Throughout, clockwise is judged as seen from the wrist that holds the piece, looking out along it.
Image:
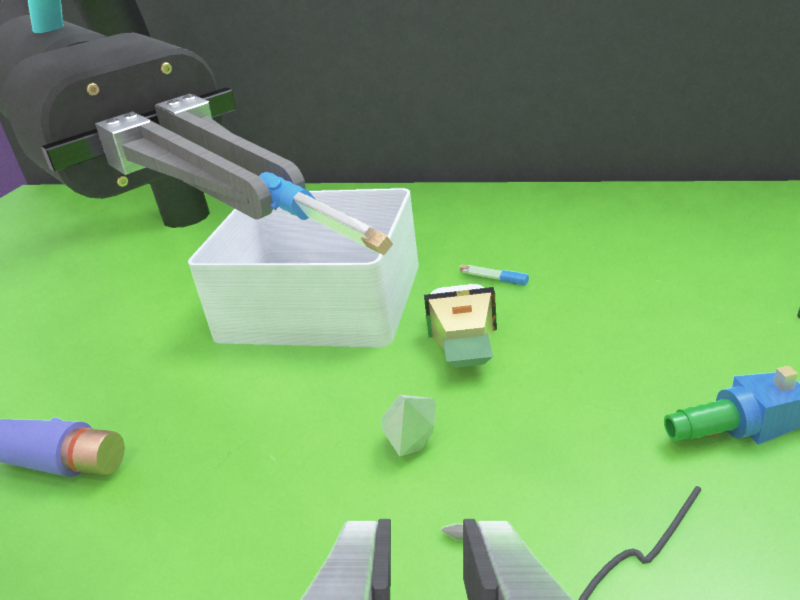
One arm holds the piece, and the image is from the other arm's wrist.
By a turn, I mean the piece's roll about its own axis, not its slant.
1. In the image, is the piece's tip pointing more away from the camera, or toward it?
Toward
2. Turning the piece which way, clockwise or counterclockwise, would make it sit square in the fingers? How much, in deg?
Counterclockwise, 28°
